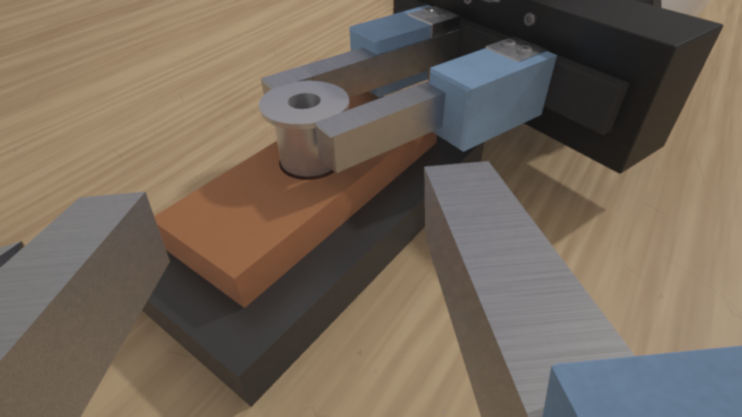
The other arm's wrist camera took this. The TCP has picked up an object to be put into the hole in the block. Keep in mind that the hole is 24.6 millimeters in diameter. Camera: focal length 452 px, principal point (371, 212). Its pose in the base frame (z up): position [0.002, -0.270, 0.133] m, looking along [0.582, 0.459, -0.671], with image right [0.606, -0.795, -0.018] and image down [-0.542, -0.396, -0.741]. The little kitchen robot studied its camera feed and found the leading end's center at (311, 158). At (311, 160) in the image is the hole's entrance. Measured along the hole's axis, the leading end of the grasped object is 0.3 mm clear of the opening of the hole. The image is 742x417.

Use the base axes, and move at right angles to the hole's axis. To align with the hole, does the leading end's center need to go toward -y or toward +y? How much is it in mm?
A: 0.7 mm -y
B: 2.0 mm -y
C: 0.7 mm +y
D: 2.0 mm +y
A
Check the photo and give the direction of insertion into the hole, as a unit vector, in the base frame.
[0.00, 0.00, -1.00]
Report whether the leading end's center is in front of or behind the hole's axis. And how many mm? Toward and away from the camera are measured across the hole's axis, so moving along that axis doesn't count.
1.0 mm behind
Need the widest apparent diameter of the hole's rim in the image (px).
64
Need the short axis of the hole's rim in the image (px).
37
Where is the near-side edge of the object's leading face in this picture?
(313, 176)
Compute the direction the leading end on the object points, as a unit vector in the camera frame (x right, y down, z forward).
[0.01, 0.75, 0.67]
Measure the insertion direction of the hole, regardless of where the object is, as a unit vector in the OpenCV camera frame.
[0.02, 0.74, 0.67]
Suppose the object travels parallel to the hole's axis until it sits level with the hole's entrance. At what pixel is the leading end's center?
(311, 158)
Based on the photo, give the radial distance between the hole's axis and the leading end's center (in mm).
1.0
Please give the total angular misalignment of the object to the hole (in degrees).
1
